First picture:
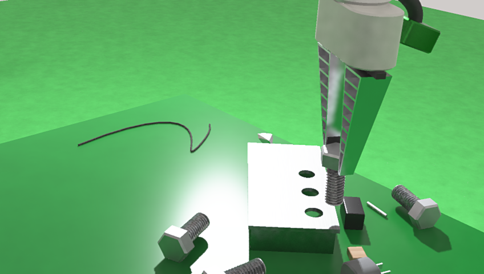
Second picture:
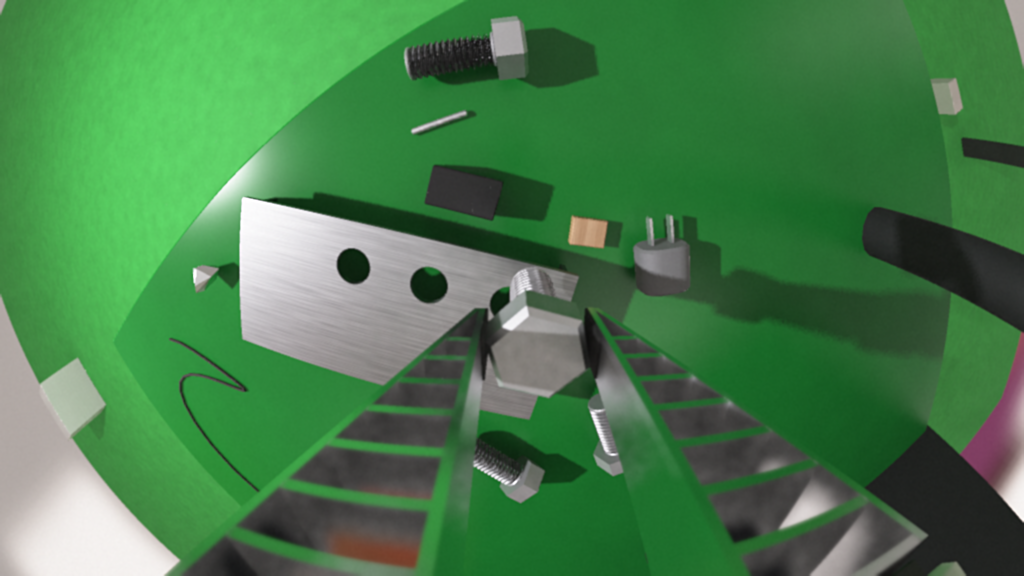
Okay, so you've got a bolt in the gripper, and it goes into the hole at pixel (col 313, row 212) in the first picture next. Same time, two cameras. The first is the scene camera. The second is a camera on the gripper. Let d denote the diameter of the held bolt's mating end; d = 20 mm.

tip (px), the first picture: (333, 201)
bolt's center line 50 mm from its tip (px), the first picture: (336, 159)
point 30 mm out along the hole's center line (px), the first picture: (316, 188)
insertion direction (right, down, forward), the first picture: [-0.05, 0.90, 0.43]
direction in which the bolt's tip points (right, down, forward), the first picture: [0.01, 0.90, 0.43]
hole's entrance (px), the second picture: (509, 305)
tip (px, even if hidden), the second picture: (531, 286)
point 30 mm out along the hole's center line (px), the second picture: (508, 329)
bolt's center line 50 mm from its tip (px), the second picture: (537, 340)
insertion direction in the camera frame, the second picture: [0.00, -0.33, 0.95]
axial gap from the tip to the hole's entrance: 18 mm
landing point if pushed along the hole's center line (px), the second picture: (529, 274)
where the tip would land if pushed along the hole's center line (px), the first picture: (331, 216)
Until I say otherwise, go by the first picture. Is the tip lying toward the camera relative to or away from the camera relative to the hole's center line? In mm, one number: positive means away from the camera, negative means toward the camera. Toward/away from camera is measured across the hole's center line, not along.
-3
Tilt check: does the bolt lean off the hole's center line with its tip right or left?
right
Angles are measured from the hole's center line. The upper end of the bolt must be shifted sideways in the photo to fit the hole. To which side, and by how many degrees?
Right, 3°
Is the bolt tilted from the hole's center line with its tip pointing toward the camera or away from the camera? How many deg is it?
away, 1 degree
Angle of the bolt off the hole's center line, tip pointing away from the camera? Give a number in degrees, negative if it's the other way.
+1
